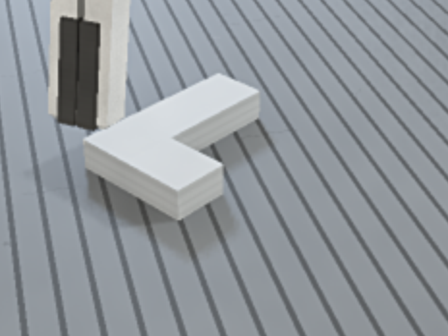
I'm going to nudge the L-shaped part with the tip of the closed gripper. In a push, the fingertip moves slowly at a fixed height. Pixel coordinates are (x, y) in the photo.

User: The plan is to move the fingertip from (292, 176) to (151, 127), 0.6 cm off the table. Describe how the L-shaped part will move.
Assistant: It slides, and turns counterclockwise by about 20° (seen from above).
